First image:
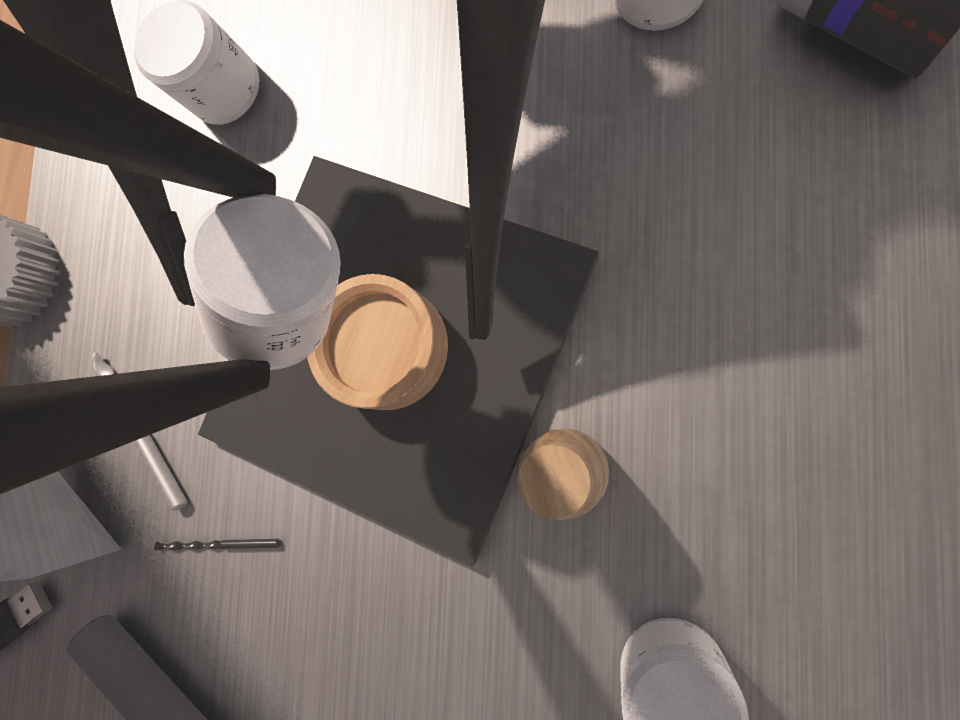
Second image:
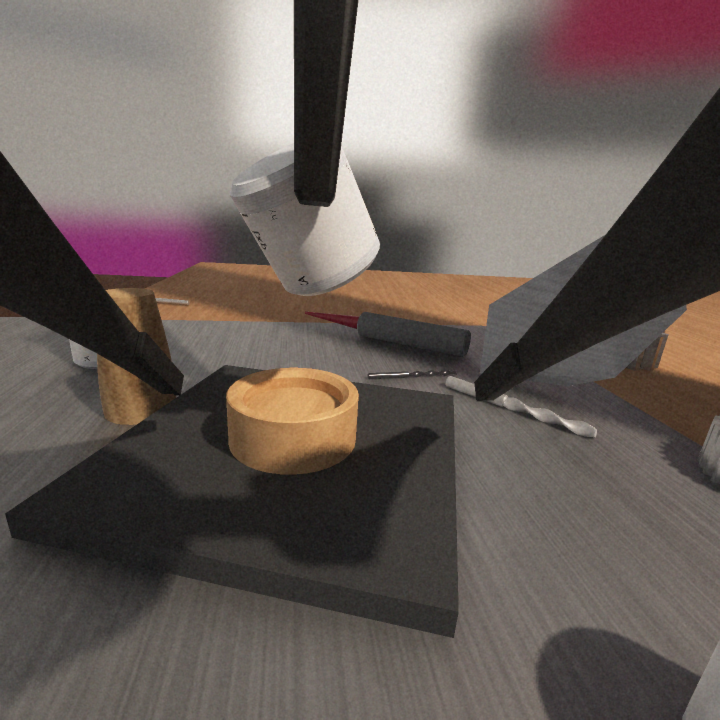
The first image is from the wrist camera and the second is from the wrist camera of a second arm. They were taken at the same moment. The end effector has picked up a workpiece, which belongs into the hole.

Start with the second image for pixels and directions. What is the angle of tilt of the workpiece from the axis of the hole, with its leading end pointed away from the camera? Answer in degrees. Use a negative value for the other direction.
17
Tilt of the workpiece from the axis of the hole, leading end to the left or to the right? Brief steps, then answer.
Leading end at (333, 268)
30 mm back along its center line: (286, 171)
If it were straight, that would be at (337, 159)
The difference has a component of 50.8 px to the left
At about 3.72 px/mm, that's 50.8 / 3.72 = 13.7 mm
Its back end leans asin(13.7 / 30) = 27° that way, so its leading end points to the right
So: Right
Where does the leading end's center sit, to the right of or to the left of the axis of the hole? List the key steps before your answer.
Leading end at (333, 268), hole at (293, 390)
Gap along the axis ≈ 41.0 mm
Pushed straight in, it lands at (328, 391)
Its miss has a component of 34.7 px to the right
Scale that way ≈ 3.0 px/mm
Offset = 34.7 / 3.0 = 11.6 mm
So: Right
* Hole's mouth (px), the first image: (368, 340)
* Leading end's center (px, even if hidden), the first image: (266, 314)
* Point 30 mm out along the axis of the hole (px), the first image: (326, 324)
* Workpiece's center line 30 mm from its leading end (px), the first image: (265, 261)
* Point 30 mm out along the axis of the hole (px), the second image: (294, 302)
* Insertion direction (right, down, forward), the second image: [-0.06, 0.94, 0.34]
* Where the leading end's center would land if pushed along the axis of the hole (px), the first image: (334, 337)
